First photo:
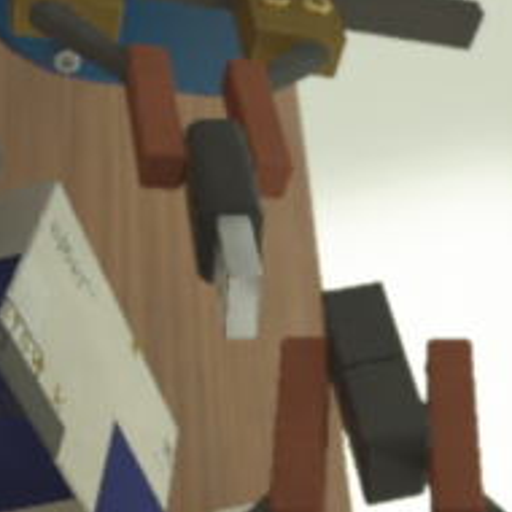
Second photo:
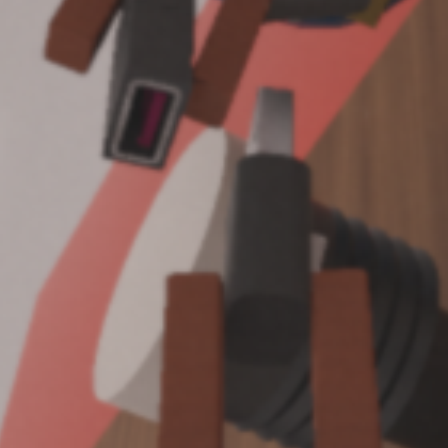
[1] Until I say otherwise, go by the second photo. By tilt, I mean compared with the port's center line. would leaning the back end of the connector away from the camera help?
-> no
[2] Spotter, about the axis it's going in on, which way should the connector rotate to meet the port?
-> Clockwise
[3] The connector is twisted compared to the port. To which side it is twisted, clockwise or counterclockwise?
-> Counterclockwise
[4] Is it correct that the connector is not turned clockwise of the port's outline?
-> Yes
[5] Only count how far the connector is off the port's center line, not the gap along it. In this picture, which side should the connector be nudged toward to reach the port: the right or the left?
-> It should be nudged toward the left.
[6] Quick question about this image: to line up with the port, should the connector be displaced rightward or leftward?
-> It should be displaced leftward.
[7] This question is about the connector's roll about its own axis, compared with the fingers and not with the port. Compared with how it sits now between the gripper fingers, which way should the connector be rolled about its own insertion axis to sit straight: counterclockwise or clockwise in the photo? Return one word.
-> counterclockwise
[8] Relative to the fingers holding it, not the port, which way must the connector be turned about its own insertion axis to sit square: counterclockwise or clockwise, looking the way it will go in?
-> Counterclockwise
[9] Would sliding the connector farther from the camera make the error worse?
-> No
